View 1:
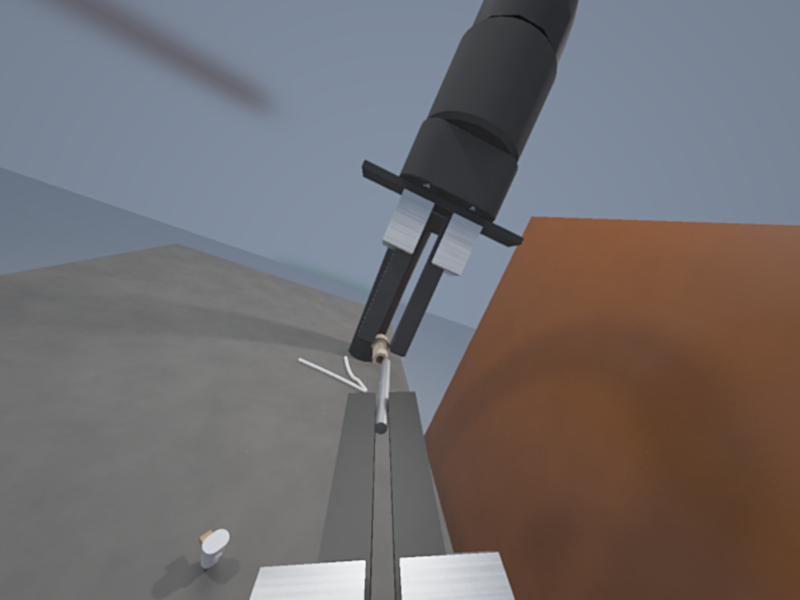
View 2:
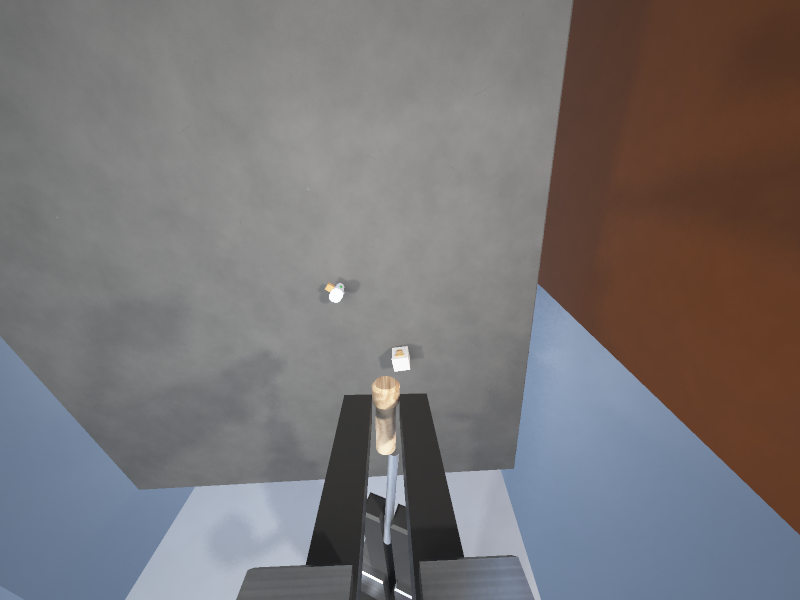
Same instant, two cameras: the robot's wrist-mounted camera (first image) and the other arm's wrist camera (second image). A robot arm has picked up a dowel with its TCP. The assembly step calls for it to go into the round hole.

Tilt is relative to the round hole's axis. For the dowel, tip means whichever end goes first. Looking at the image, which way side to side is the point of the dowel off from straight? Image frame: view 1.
Right

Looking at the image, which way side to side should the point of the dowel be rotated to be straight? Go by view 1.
Left

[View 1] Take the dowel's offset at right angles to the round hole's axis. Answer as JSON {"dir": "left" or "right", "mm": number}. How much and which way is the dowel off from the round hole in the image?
{"dir": "right", "mm": 3.9}

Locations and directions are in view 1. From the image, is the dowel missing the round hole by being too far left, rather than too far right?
No

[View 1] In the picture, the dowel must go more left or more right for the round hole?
More left

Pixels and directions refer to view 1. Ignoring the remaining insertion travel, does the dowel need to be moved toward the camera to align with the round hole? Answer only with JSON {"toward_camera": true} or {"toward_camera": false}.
{"toward_camera": true}

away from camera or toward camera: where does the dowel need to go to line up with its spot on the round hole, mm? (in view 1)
toward camera, 1.3 mm
